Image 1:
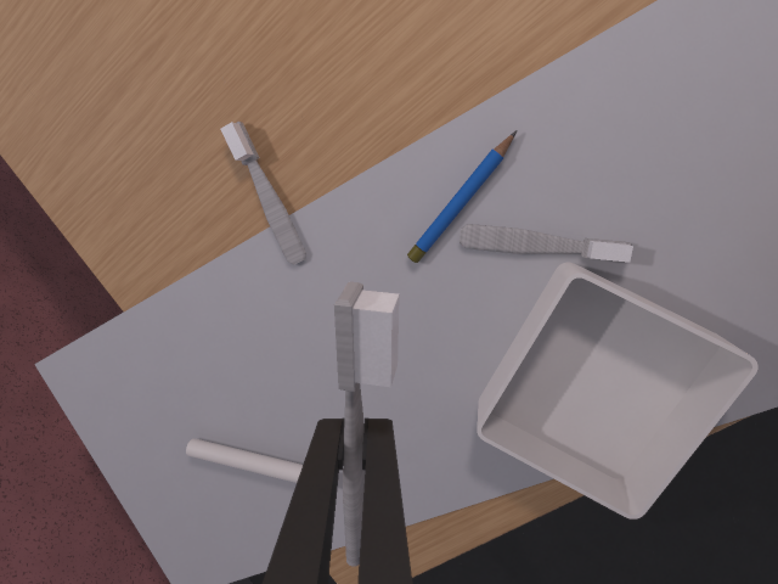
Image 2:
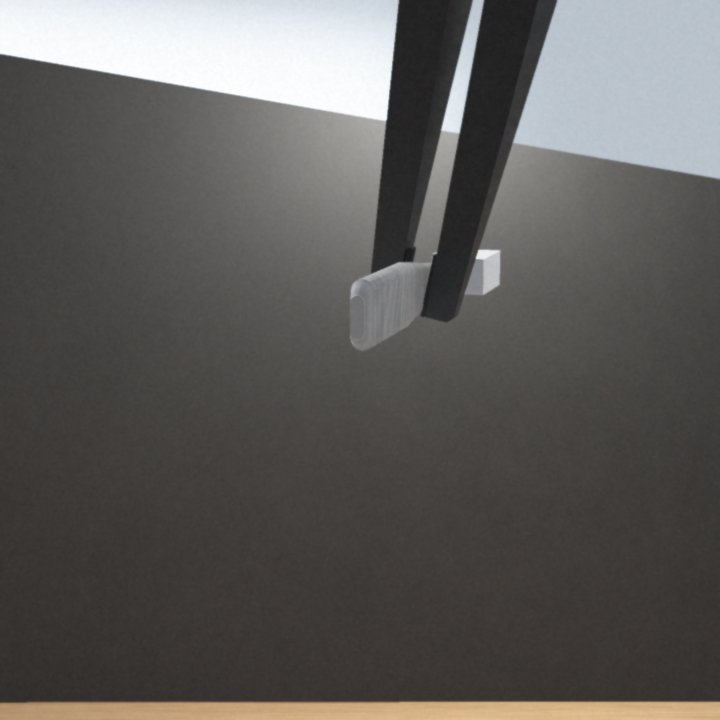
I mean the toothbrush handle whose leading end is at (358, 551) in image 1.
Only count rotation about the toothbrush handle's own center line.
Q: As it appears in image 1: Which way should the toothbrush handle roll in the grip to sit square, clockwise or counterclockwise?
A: Counterclockwise

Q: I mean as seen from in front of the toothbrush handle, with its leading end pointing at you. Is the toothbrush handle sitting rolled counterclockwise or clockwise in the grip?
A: Counterclockwise
